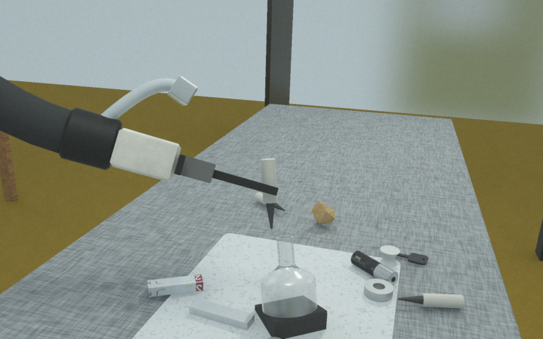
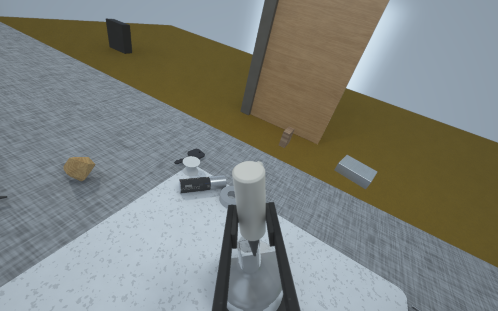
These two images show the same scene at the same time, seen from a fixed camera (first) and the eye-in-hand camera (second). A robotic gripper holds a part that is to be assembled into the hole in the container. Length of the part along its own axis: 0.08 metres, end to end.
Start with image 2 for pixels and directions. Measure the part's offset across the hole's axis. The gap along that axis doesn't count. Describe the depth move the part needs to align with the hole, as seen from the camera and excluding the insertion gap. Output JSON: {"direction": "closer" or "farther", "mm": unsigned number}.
{"direction": "farther", "mm": 16.6}
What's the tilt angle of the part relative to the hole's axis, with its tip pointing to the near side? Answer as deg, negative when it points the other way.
+1
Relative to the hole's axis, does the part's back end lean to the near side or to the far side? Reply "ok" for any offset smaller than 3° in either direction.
ok
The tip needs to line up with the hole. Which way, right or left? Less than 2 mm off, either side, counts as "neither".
left
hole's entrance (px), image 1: (284, 237)
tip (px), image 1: (271, 228)
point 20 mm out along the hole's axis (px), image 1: (283, 220)
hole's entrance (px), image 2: (248, 243)
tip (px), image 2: (254, 254)
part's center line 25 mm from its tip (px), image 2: (253, 234)
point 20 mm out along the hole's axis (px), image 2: (246, 229)
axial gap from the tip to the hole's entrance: 1.25 cm
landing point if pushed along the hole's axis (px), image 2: (255, 263)
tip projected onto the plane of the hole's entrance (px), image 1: (272, 239)
